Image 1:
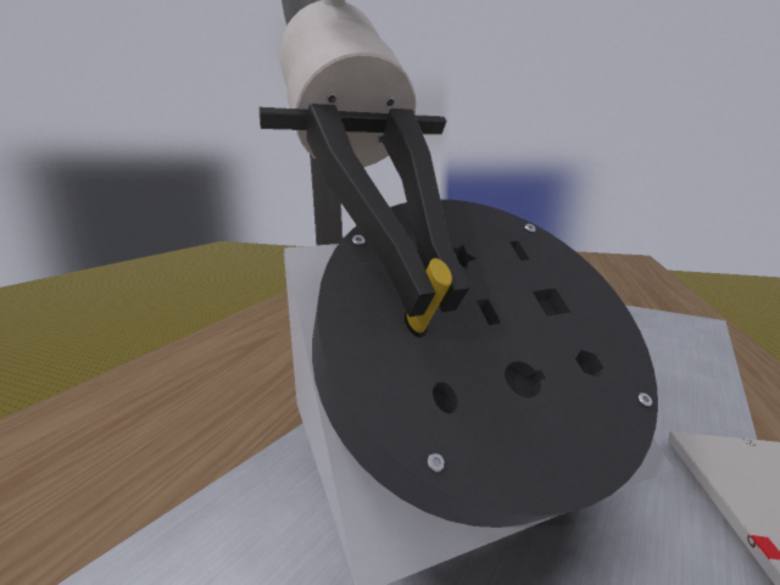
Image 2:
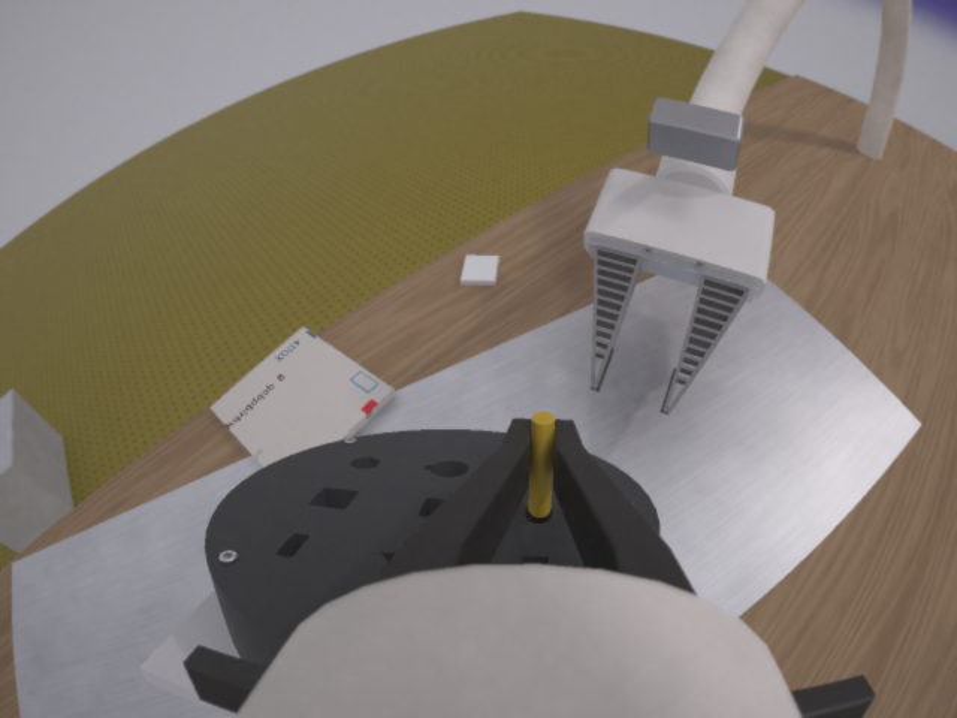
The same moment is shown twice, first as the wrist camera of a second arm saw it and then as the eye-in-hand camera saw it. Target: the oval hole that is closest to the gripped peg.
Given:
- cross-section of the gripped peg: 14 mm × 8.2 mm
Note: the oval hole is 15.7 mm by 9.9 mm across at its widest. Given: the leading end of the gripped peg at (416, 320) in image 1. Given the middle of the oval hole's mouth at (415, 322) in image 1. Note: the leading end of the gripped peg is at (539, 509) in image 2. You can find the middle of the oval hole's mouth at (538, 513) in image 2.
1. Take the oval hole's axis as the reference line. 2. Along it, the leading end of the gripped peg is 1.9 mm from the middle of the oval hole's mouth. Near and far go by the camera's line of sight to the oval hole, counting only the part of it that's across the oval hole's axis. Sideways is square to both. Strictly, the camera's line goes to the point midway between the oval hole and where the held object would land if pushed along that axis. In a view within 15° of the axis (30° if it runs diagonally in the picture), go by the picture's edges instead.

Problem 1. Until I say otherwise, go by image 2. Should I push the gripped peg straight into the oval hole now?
Yes. It's lined up and straight, so guide it straight in.
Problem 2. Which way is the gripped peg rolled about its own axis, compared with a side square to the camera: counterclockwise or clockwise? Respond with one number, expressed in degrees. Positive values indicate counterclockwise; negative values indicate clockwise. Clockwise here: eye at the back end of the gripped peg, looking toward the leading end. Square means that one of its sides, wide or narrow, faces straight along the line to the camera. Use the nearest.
0
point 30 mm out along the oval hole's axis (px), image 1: (435, 284)
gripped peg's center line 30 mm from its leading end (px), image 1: (436, 281)
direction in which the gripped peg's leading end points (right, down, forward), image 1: [-0.22, 0.59, 0.78]
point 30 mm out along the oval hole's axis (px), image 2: (541, 439)
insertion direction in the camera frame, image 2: [0.01, 0.98, 0.19]
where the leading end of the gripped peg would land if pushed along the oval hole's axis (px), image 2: (539, 513)
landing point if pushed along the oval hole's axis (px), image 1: (414, 322)
